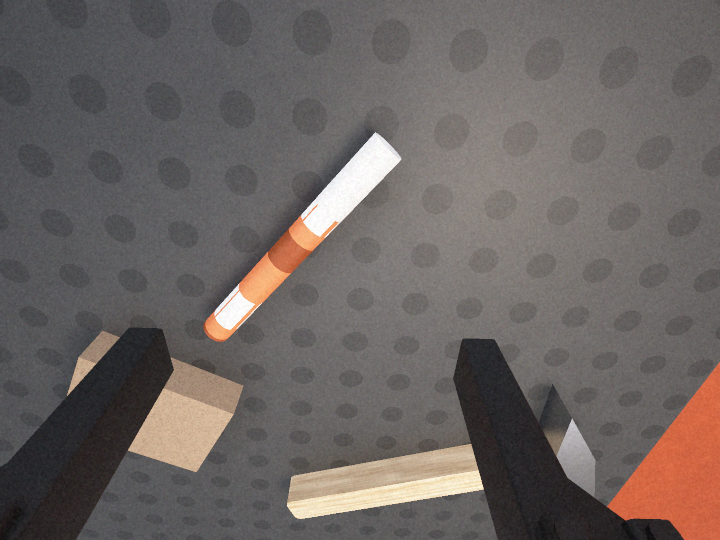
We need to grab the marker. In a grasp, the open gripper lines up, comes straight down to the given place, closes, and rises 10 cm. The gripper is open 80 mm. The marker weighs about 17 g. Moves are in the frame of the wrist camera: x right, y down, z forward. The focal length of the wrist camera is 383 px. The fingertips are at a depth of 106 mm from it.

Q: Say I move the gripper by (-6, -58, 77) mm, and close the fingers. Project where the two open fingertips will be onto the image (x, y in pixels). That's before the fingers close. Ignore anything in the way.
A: (236, 194) and (404, 200)

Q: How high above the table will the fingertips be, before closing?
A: 5 mm

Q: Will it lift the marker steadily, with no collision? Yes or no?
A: Yes

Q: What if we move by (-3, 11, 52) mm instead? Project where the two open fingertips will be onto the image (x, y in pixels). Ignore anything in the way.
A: (223, 350) and (417, 356)

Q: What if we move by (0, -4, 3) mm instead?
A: (173, 333) and (454, 342)
